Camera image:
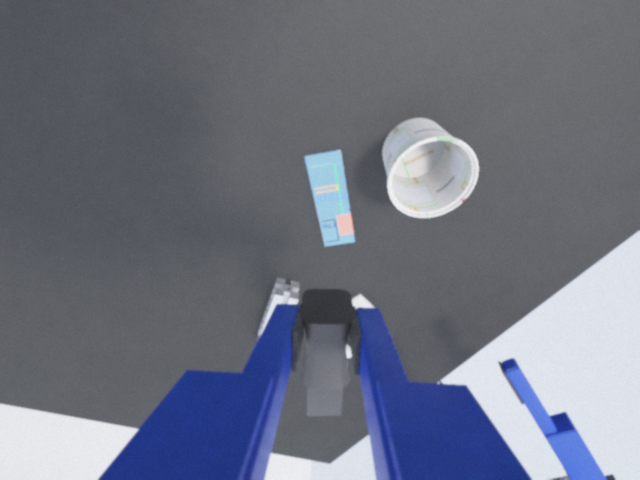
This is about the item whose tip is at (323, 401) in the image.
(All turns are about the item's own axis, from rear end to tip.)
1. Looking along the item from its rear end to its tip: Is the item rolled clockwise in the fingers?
no

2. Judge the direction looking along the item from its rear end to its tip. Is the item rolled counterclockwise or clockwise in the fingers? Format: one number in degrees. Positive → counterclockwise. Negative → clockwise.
3
